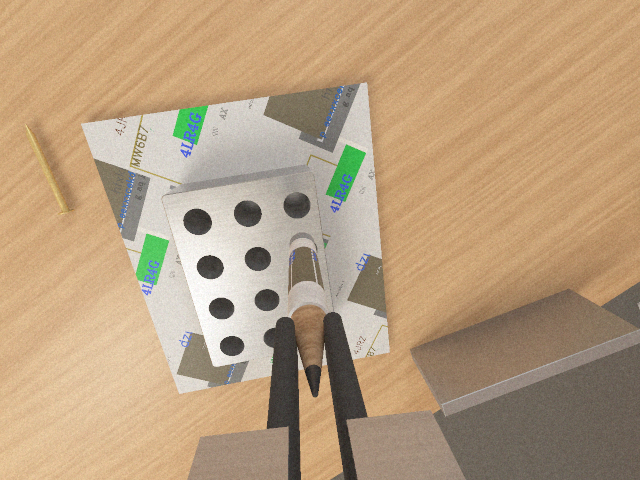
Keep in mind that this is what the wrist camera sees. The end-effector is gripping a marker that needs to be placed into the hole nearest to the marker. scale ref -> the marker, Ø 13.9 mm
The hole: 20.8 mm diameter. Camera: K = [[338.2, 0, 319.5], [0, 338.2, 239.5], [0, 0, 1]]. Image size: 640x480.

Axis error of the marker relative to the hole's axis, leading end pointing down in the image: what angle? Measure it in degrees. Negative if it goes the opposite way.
+2
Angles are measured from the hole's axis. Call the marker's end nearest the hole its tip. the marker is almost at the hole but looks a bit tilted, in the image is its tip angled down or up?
its tip is angled down.
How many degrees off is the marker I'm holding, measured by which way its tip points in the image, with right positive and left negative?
2°
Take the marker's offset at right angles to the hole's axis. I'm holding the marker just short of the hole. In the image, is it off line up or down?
down
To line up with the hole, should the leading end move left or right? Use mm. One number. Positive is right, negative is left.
+1.5
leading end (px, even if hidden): (302, 243)
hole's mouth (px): (297, 205)
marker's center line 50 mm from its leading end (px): (305, 280)
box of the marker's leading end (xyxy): [291, 233, 312, 253]
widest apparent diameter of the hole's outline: 27 px
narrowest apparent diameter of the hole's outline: 26 px
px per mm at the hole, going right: 1.3
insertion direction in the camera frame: [-0.12, -0.33, 0.94]
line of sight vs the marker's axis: 18 deg
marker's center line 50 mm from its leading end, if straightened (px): (310, 284)
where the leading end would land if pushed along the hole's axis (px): (295, 209)
